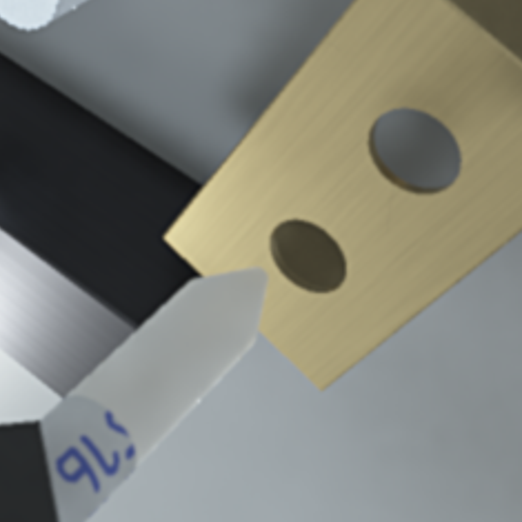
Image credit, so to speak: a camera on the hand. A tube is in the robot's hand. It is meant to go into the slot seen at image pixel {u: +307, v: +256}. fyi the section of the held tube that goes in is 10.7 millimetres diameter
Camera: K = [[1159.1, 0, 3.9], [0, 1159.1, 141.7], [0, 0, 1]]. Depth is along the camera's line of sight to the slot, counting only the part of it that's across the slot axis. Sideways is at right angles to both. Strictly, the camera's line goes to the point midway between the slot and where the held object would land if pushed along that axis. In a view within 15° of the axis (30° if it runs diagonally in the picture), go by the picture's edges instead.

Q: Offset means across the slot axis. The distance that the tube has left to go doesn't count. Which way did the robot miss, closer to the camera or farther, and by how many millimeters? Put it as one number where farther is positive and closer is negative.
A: -10.0 mm
